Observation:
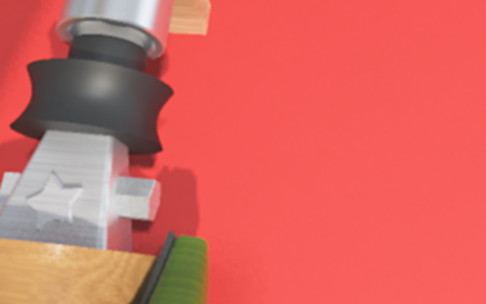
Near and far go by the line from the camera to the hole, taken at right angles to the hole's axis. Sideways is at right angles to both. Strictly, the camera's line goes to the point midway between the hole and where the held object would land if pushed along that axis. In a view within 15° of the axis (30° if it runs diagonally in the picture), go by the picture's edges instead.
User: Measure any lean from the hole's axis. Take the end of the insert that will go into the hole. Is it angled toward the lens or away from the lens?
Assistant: Toward the lens
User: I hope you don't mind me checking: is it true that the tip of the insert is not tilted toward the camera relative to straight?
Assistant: No
